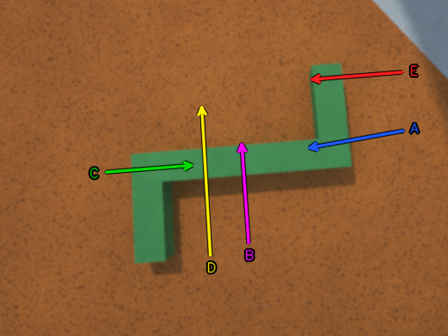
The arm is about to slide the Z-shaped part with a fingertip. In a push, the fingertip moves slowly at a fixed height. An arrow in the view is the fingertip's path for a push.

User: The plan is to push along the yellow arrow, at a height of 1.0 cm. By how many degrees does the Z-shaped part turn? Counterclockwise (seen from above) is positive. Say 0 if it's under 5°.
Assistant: -37
